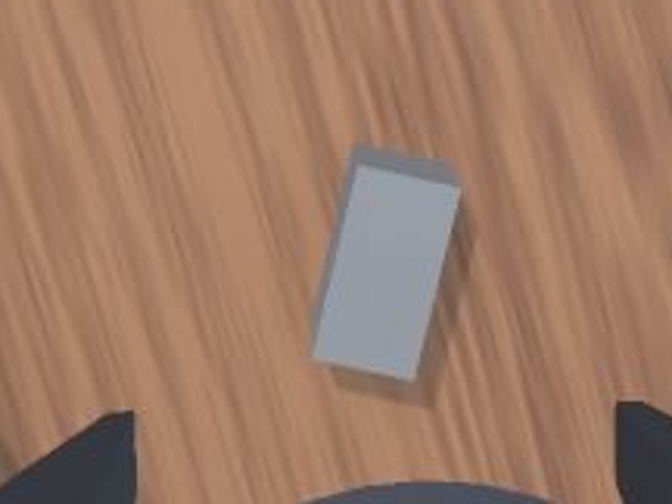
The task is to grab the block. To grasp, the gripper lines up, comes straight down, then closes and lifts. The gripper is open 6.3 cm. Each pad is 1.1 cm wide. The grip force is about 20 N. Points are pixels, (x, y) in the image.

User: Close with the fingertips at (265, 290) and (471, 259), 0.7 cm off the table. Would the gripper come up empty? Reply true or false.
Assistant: false
